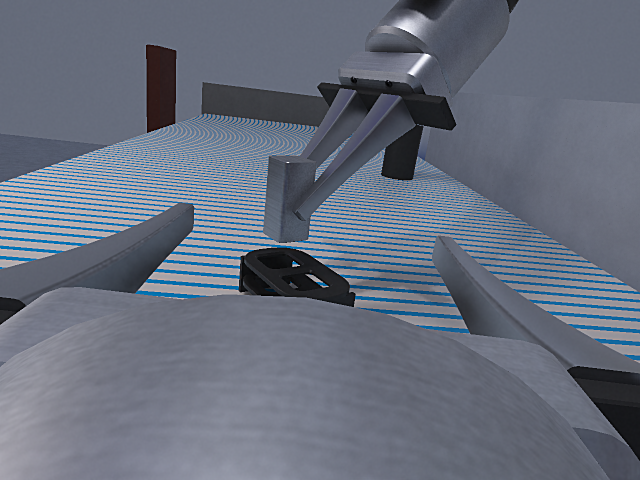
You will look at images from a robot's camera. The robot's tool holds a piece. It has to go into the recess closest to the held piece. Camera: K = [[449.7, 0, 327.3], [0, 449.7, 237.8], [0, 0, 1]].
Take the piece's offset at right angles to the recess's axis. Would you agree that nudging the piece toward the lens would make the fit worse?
Yes
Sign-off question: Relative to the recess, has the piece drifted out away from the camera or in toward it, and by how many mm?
In toward the camera, 3 mm
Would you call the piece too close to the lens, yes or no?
Yes
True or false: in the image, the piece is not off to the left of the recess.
True
